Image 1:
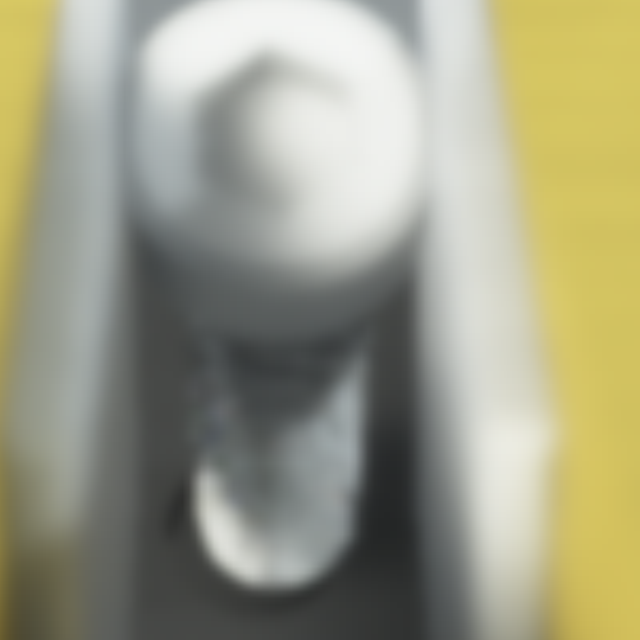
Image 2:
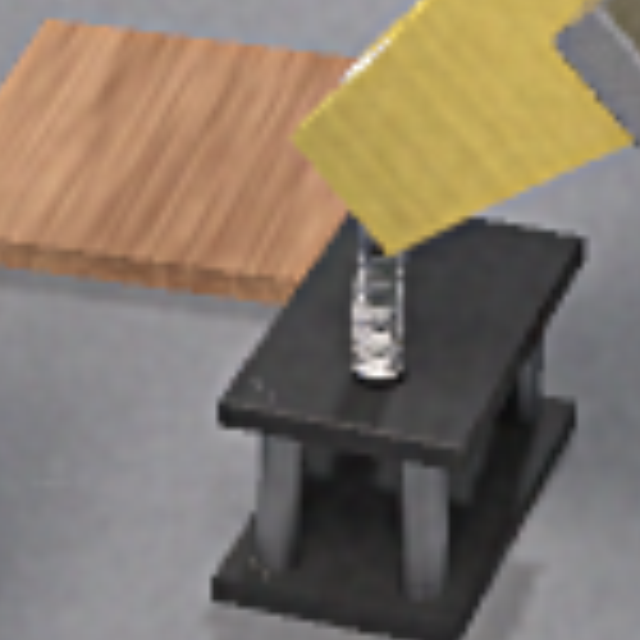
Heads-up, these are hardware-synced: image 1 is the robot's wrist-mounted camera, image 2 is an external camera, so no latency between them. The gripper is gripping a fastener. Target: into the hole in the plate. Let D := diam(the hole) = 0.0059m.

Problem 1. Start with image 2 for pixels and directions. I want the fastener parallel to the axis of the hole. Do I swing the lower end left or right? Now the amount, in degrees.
0°

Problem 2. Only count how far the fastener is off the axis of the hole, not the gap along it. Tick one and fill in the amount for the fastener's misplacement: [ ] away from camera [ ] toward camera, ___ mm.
Away from camera, 0.8 mm

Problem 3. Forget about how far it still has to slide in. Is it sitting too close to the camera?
No

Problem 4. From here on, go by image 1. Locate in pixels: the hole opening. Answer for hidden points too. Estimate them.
[257, 530]

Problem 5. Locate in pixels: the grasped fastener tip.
[278, 515]

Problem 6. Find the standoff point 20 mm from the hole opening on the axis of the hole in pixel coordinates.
[251, 340]

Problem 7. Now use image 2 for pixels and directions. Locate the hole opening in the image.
[378, 373]

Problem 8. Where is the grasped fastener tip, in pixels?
[377, 368]

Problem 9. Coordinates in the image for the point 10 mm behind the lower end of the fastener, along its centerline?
[380, 283]

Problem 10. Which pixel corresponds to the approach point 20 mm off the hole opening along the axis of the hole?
[385, 202]

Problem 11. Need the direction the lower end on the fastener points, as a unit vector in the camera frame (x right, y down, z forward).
[-0.03, 0.94, 0.33]

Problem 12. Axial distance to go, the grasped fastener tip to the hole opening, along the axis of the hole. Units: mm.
0.2 mm

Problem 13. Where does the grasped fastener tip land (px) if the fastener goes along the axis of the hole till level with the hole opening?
[377, 369]

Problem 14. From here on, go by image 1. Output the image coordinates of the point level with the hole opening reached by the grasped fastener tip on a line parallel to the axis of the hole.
[278, 516]
